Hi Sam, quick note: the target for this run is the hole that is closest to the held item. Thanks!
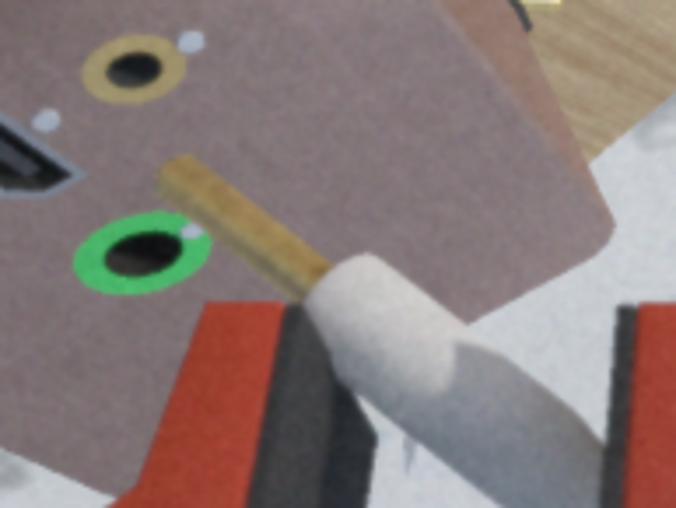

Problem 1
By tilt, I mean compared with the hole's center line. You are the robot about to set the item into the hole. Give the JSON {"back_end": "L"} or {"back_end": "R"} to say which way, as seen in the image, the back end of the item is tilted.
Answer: {"back_end": "R"}
